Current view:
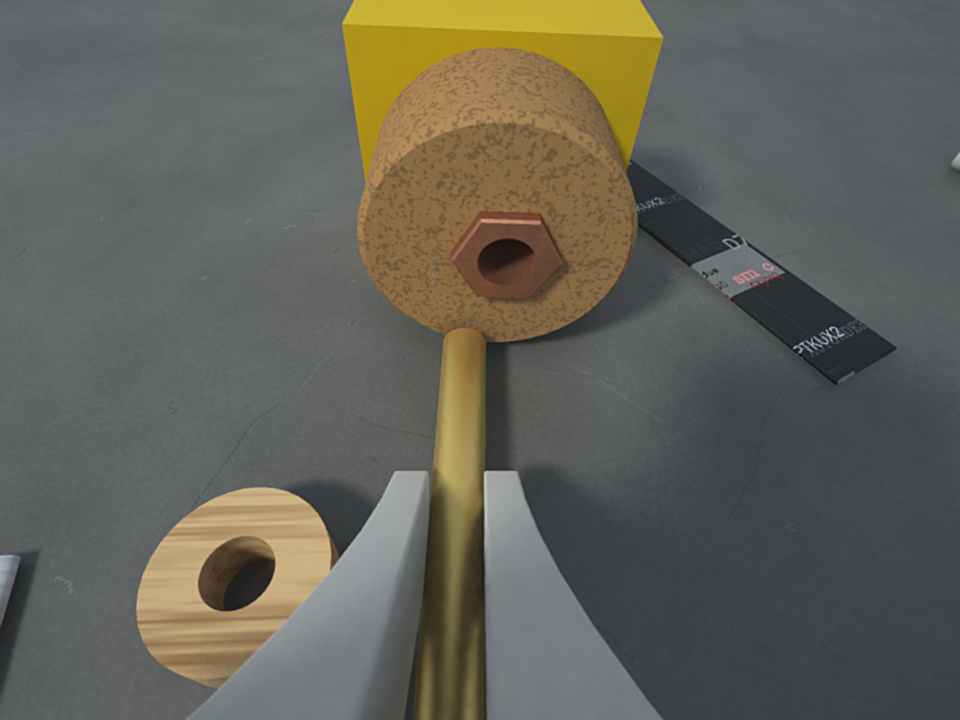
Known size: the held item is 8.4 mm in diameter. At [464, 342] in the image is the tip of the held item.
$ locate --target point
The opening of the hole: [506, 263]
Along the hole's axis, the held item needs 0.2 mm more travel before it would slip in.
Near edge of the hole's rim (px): [507, 238]
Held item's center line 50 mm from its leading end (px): [452, 621]
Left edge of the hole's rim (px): [477, 263]
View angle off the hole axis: 39 degrees
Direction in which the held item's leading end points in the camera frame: [0.01, -0.76, 0.65]
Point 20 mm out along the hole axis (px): [511, 354]
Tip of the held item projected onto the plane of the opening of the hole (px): [464, 342]
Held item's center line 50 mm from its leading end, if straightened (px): [456, 622]
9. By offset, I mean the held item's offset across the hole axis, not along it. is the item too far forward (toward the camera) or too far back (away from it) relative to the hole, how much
too far back, 19.6 mm
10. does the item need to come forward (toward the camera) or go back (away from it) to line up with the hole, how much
forward, 19.6 mm
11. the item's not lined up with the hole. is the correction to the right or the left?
to the right
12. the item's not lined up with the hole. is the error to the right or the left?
to the left
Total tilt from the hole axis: 1 degree
